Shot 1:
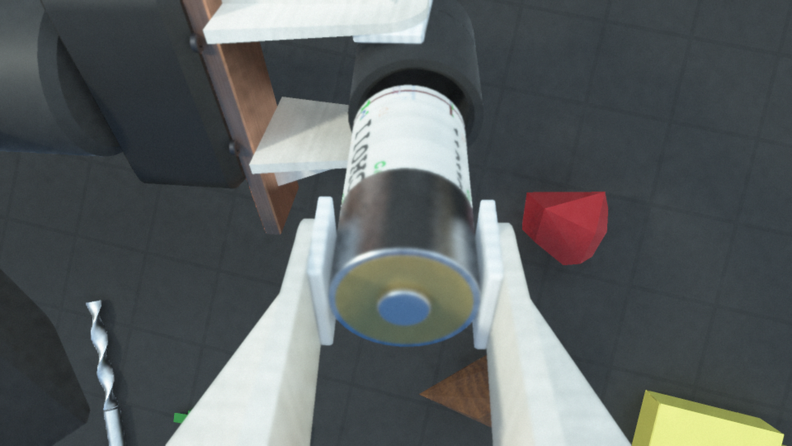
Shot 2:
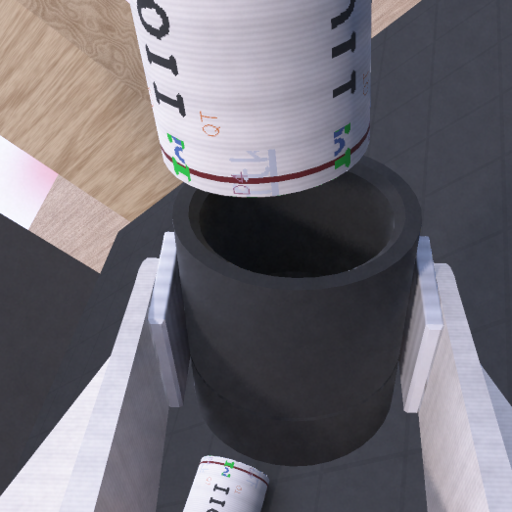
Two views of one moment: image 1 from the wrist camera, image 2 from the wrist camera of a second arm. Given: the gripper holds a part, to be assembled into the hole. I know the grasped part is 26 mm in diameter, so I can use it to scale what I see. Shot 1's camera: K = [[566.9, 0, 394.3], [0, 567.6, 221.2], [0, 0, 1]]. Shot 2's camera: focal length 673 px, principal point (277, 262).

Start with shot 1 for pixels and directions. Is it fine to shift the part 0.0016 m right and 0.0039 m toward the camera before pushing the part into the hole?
No. That move goes the wrong way. Swing the part's tail end 4° away from the camera, pivoting on its tip. Shift the part 0.0016 m right and 0.0039 m away from the camera. Then push it straight in.
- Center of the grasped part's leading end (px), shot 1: (408, 134)
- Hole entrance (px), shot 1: (415, 119)
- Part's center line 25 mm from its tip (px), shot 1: (406, 205)
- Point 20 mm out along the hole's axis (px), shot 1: (415, 172)
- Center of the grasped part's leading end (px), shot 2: (265, 140)
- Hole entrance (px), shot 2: (296, 206)
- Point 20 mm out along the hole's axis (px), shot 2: (299, 68)
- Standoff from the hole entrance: 0.0110 m
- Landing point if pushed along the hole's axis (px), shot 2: (267, 211)
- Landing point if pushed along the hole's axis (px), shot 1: (409, 105)
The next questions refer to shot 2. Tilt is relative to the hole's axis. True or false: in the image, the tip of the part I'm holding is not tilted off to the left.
True
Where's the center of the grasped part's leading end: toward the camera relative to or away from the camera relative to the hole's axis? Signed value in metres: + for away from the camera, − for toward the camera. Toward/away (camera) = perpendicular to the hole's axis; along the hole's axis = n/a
-0.0012
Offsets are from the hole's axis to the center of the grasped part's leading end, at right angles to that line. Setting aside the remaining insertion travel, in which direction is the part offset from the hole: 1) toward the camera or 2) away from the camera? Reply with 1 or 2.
1
